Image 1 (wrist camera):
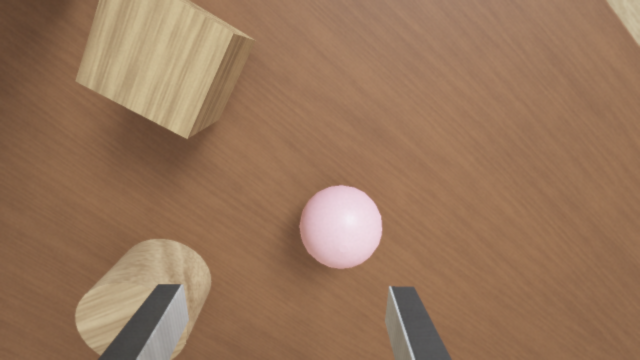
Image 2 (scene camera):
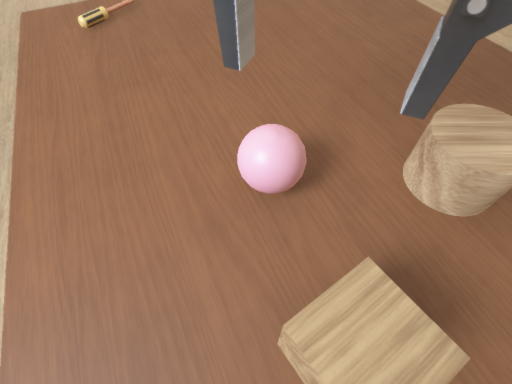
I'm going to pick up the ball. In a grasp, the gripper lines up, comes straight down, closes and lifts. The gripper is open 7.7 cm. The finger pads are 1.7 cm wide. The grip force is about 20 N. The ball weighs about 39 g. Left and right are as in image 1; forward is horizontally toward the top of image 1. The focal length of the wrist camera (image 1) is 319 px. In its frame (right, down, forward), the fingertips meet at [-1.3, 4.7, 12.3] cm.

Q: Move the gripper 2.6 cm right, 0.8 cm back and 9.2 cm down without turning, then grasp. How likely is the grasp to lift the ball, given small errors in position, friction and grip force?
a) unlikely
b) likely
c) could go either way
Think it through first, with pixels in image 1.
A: Open fingertips: [280, 213] and [395, 214]
Their height above the table: 0.8 cm
Way in: clear.
The fingers overlap it by 4.2 cm from their tips.
Width at the pads: 4.9 cm
Once gripped, the pads press on it head-on.
Weight: about 39 g
Center of mass: [340, 226], 0.0 cm horizontally from the middle of where it's gripped
The pads can hold that.
Answer: b
